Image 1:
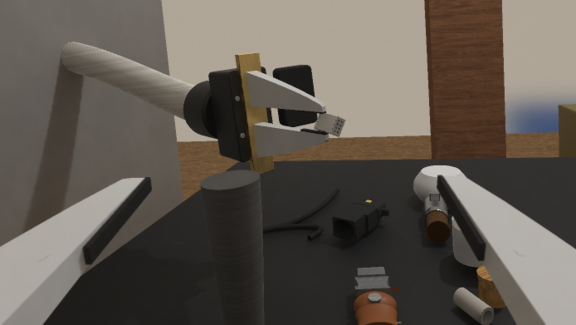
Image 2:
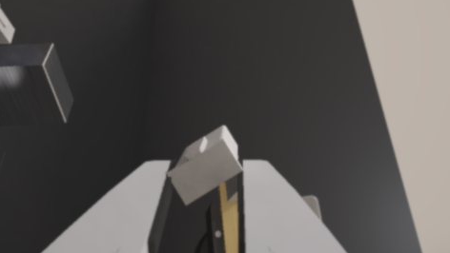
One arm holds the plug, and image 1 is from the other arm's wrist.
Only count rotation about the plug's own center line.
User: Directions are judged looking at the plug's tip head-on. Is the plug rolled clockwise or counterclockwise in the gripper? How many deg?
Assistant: 31 degrees clockwise
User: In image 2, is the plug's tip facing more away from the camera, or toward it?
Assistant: Away
